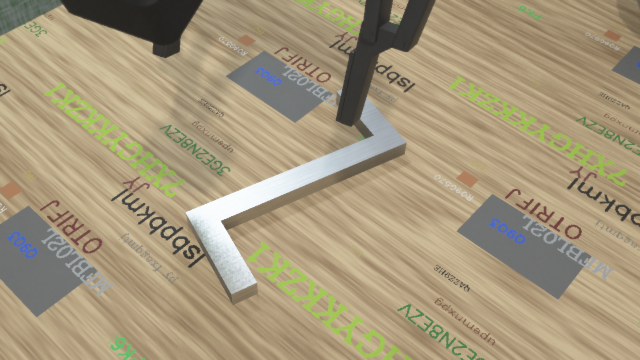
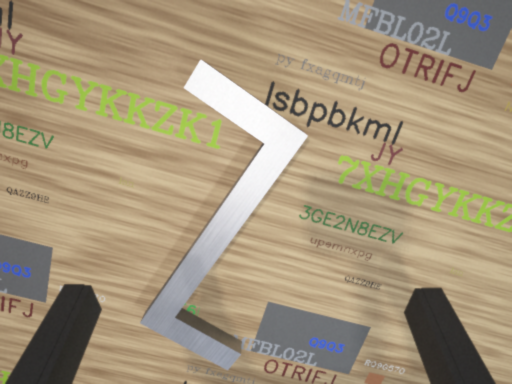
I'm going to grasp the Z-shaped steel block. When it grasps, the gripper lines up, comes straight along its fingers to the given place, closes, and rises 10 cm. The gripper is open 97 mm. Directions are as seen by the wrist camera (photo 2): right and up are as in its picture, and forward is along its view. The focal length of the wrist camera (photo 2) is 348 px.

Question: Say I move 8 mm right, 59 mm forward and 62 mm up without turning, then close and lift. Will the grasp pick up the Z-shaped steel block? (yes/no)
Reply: no

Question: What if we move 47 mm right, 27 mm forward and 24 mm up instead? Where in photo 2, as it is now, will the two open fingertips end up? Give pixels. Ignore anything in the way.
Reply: [248, 213] and [496, 216]

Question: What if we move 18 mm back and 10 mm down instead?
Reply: [66, 356] and [438, 360]

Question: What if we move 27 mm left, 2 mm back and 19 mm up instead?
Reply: [5, 237] and [323, 240]

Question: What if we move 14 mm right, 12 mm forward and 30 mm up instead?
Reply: [155, 200] and [434, 203]

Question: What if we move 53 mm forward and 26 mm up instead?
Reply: [149, 206] and [358, 208]
